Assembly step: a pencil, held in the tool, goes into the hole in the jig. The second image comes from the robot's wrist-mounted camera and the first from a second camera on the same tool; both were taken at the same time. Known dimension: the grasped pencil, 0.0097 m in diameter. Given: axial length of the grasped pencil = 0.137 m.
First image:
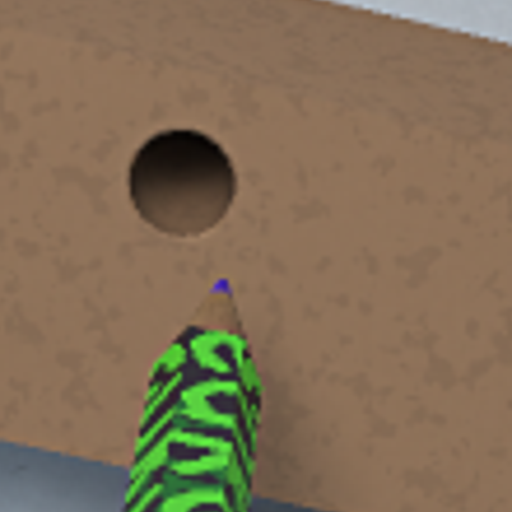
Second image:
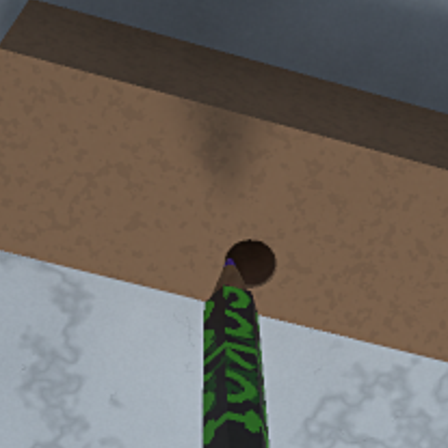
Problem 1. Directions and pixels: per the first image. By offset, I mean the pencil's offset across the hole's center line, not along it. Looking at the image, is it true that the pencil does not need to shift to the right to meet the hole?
Yes
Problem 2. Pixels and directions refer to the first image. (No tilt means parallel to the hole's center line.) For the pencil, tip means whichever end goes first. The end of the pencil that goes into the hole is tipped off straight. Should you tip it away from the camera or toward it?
away
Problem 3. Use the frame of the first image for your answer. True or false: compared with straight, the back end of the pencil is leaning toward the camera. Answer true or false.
false
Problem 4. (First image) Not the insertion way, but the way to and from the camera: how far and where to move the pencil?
4.9 mm closer to the camera
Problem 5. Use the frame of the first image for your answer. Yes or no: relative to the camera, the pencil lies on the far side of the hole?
Yes
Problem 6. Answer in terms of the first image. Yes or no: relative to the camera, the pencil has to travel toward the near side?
Yes
